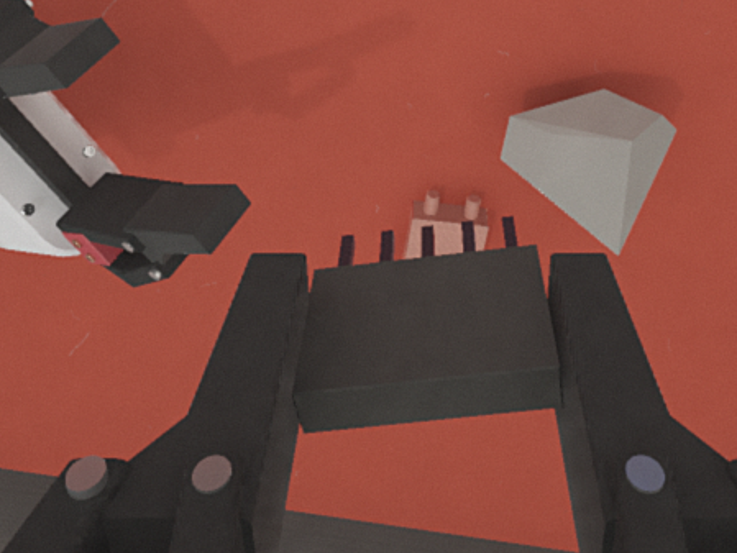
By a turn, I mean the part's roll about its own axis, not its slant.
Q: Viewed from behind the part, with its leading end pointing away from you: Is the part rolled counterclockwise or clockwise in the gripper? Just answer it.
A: counterclockwise
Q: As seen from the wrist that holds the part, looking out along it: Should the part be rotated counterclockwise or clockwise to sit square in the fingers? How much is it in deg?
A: clockwise, 8°
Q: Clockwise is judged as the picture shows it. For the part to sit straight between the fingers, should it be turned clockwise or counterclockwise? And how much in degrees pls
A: clockwise, 8°
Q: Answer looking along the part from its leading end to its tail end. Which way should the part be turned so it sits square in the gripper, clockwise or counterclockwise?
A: counterclockwise
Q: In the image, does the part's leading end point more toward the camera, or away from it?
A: away
